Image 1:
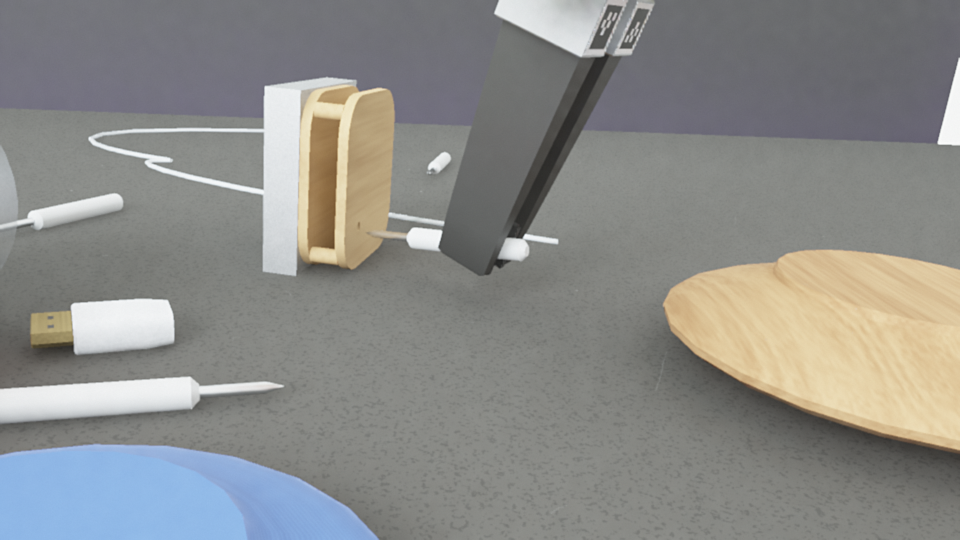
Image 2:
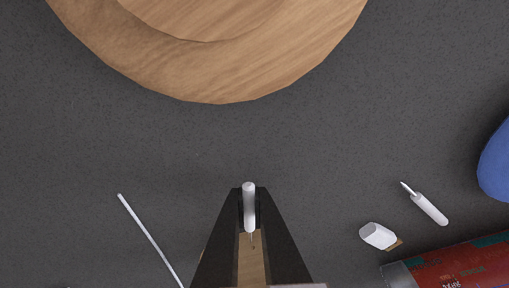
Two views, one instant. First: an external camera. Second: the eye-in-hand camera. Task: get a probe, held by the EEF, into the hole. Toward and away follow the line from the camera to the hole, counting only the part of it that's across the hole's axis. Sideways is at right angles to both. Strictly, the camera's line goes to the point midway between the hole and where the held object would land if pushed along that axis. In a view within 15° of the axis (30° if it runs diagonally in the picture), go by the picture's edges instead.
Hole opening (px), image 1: x=358, y=226
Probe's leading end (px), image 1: x=365, y=232
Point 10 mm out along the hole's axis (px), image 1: x=387, y=229
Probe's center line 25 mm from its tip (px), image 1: x=427, y=239
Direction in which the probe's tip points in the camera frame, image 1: [-0.89, -0.12, 0.44]
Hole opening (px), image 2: x=252, y=247
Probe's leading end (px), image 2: x=250, y=243
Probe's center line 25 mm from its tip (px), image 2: x=249, y=222
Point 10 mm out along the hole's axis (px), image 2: x=247, y=239
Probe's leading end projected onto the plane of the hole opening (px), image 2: x=251, y=245
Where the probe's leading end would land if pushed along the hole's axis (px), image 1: x=359, y=231
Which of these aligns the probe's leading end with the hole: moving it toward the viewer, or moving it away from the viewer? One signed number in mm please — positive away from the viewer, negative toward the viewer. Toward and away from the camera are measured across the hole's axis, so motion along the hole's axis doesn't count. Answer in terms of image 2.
-2.3
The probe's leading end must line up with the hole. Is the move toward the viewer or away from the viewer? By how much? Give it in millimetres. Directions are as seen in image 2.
Toward, 2.3 mm
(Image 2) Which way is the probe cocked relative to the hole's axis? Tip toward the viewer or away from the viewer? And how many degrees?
Away, 13°
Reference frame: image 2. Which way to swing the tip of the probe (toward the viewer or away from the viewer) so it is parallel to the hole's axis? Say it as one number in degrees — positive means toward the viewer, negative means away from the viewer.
13
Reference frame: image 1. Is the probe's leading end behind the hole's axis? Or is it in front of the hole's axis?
Behind
